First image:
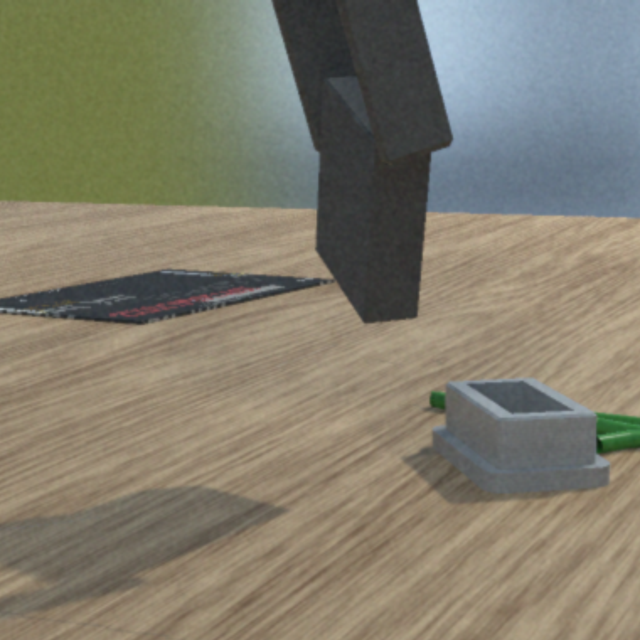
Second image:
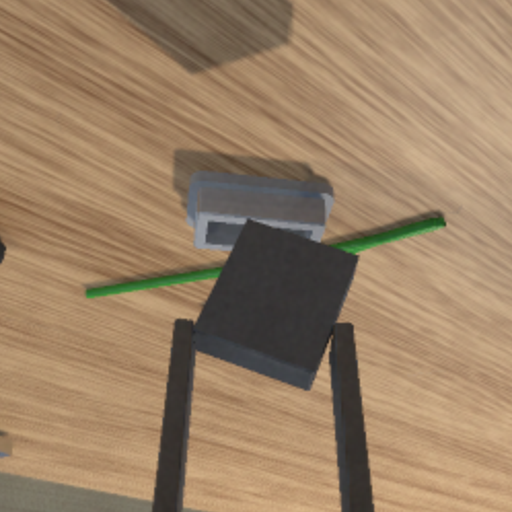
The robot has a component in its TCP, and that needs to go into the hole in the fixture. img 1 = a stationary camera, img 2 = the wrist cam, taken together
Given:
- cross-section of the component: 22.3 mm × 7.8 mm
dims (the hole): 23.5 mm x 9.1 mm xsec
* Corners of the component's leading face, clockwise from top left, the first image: [315, 252], [365, 247], [417, 319], [363, 325]
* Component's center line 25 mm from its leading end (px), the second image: [254, 354]
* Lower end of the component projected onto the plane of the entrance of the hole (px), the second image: [300, 181]
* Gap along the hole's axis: 16.0 mm
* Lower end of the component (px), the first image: [364, 285]
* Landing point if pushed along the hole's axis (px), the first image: [365, 396]
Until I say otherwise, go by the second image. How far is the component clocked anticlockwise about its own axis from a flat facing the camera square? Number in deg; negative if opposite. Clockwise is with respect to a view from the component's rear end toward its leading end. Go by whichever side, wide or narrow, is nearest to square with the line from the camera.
+9.3
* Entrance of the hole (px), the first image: [517, 396]
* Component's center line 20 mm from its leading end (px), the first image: [373, 152]
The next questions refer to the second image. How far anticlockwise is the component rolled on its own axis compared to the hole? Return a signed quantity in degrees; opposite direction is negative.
+6.5
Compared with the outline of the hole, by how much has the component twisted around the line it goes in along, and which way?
Anticlockwise, 6.5°.
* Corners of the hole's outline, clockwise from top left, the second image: [207, 220], [313, 230], [305, 252], [204, 243]
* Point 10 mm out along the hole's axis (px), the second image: [257, 275]
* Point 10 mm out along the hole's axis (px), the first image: [518, 327]
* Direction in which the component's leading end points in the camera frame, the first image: [-0.08, 0.82, 0.57]
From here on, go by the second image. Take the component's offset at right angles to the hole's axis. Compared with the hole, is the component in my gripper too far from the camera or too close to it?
It's too close to the camera.
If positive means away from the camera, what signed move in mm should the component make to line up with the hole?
+19.8 mm
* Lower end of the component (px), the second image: [301, 248]
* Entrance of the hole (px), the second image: [258, 237]
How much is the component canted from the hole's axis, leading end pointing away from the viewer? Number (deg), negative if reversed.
+4.0
